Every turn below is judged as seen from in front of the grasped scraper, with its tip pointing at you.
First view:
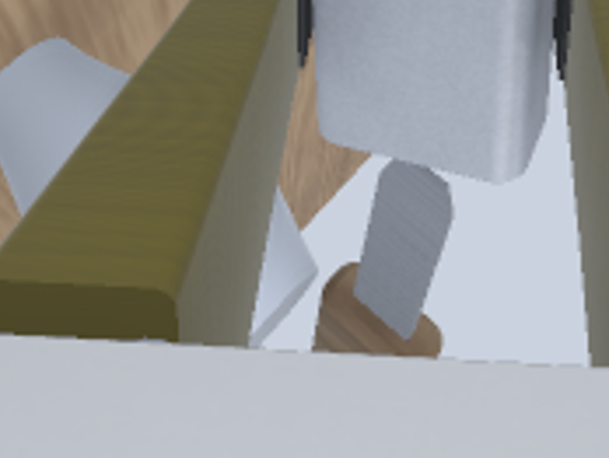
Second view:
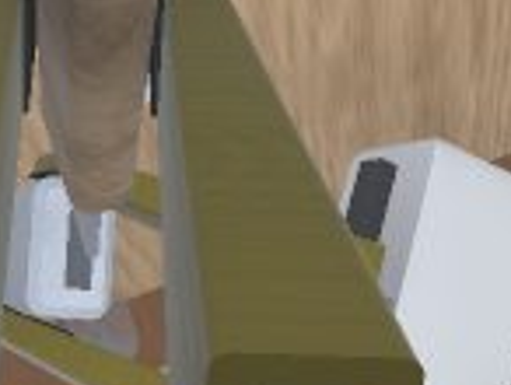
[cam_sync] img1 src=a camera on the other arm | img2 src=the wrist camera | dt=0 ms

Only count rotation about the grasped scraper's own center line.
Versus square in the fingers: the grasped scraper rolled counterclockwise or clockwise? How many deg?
19° clockwise
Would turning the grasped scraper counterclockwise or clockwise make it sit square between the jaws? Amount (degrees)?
19° counterclockwise
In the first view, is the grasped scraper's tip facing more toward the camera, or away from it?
toward
